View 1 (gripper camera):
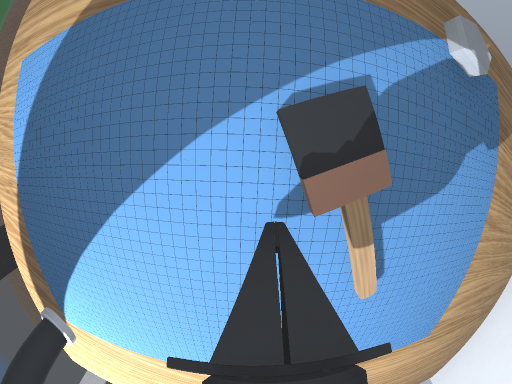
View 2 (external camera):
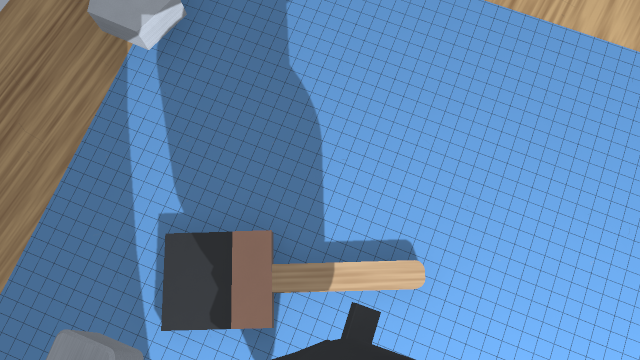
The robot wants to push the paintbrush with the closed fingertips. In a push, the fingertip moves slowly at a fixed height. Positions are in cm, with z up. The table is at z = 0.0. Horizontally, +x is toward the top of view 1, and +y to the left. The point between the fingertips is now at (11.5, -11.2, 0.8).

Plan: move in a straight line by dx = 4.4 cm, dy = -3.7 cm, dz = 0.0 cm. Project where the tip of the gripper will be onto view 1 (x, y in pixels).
(332, 160)

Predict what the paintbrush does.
It slides, and turns clockwise by about 20° (seen from above).
